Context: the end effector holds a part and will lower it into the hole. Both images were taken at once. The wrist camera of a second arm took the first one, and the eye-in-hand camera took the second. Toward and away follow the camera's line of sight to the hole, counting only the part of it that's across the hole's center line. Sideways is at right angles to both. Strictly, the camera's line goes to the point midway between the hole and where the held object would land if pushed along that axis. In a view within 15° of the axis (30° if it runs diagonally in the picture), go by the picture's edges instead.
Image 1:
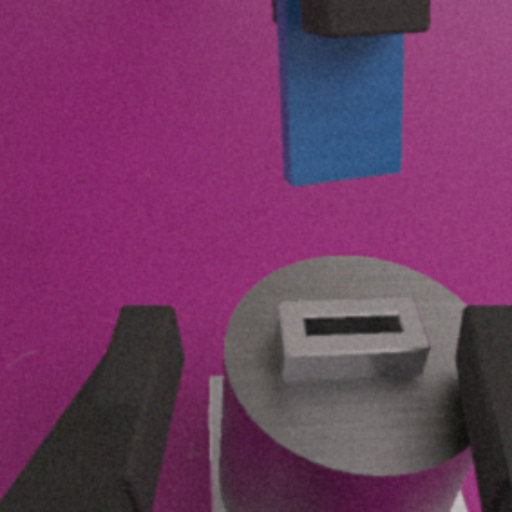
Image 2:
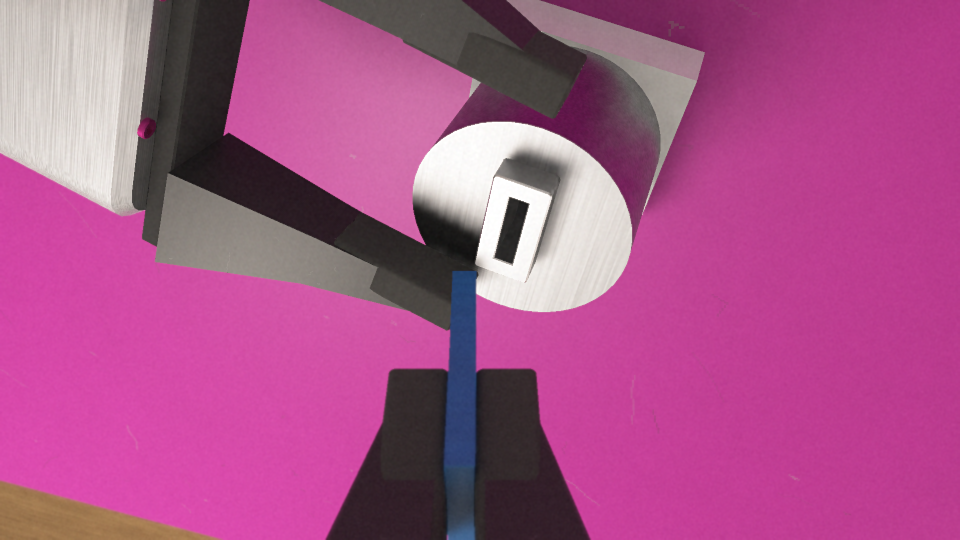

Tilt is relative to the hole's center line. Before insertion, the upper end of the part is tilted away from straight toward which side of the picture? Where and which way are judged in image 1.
Left
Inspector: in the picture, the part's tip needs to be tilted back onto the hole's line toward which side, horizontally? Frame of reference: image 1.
Left
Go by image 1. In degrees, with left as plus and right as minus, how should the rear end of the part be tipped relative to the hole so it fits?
-10°
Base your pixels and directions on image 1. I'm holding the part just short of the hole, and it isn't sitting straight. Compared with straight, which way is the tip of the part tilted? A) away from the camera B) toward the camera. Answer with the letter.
B
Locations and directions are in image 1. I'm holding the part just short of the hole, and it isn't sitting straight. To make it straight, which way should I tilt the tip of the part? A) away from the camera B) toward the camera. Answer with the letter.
A
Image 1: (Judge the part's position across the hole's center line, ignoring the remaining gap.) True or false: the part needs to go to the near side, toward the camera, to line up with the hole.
False
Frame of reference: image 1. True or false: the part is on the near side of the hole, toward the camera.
True
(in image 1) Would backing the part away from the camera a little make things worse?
No
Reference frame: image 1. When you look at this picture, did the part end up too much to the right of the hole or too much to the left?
left
